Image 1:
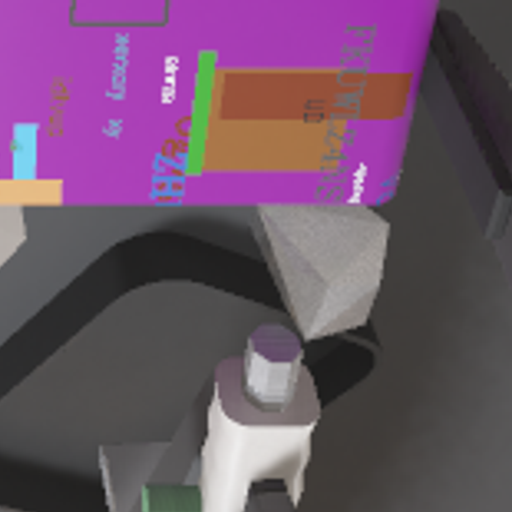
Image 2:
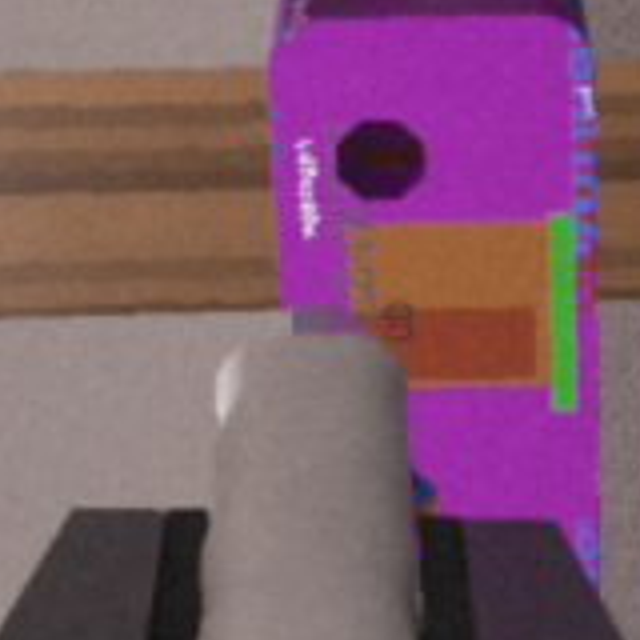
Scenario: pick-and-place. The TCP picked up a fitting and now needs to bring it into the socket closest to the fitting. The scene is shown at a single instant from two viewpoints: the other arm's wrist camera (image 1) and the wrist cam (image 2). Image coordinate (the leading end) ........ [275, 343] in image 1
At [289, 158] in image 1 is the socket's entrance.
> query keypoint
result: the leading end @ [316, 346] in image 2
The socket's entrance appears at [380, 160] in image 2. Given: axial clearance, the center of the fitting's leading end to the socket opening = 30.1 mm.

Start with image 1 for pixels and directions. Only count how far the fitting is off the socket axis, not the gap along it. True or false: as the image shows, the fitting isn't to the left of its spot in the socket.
True
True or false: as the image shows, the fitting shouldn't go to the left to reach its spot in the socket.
False
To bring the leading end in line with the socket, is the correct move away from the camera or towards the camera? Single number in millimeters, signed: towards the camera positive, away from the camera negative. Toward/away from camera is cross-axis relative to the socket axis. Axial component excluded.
-3.2
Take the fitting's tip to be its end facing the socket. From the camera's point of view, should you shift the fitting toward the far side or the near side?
The far side
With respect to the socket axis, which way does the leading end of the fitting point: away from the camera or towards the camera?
Towards
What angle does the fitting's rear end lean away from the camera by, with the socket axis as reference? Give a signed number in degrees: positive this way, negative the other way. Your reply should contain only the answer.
+2
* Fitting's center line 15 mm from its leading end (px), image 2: [314, 477]
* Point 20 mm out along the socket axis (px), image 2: [375, 286]
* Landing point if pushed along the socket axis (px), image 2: [332, 148]
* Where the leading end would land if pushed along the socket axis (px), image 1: [305, 178]
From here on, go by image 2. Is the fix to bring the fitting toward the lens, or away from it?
Away from the lens, 0.8 mm.
